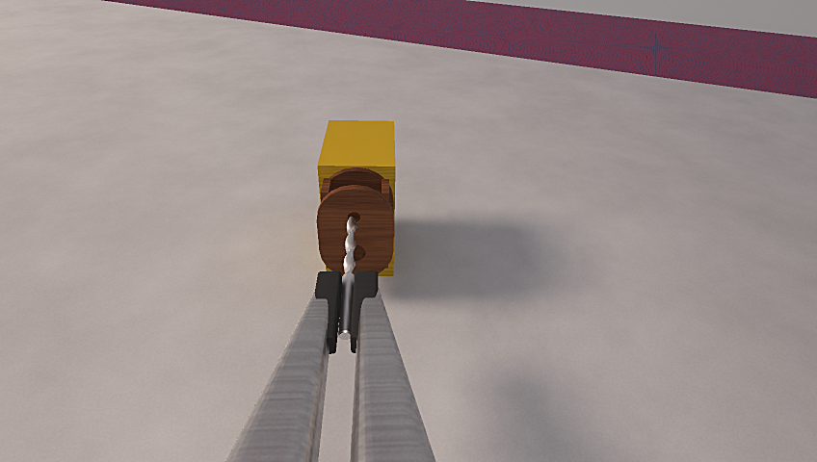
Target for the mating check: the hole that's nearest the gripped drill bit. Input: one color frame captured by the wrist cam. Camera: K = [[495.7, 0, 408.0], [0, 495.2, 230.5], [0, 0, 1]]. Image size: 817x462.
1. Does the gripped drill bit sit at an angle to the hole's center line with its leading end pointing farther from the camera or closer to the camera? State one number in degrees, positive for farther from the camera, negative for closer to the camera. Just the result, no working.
-4
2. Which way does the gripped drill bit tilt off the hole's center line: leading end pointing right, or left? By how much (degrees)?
1° left
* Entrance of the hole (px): (353,217)
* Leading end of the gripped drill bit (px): (352,220)
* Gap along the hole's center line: 1.5 mm
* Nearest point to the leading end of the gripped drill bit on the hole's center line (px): (353,219)
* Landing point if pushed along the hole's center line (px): (352,218)
